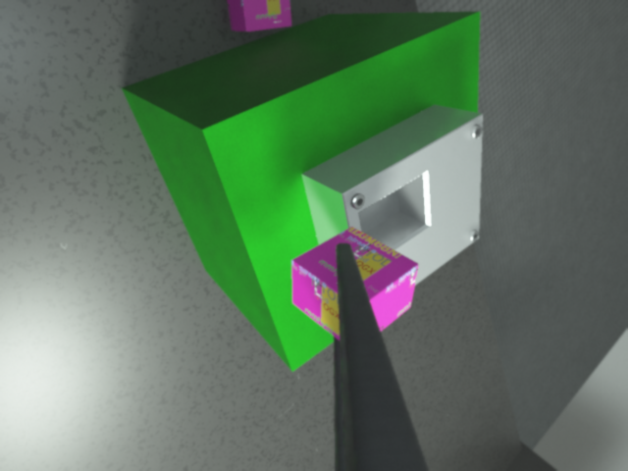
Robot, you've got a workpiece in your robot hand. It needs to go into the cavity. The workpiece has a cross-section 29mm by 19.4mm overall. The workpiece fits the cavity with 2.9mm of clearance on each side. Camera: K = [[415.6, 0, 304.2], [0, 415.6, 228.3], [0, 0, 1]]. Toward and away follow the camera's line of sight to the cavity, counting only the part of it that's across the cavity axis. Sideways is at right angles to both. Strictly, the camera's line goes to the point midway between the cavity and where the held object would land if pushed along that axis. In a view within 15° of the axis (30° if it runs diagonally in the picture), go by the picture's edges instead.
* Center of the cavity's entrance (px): (397, 219)
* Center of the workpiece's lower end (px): (322, 263)
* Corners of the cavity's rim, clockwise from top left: (361, 213), (425, 174), (428, 224), (369, 264)
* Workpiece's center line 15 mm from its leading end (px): (353, 284)
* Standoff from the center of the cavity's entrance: 3 mm
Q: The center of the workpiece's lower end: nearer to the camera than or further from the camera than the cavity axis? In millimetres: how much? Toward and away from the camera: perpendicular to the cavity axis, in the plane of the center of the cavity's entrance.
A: Nearer, 28 mm
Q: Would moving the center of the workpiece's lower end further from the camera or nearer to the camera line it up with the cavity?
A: Further
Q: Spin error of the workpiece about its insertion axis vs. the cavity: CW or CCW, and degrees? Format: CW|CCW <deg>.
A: CW 10
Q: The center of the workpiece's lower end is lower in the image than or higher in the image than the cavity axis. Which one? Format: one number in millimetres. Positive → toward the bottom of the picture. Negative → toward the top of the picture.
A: +29
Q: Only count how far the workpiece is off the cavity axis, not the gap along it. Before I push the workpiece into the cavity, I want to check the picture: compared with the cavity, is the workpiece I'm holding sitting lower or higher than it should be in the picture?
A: lower
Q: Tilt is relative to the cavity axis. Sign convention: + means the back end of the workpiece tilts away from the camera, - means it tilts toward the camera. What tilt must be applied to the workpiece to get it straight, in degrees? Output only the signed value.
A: -10
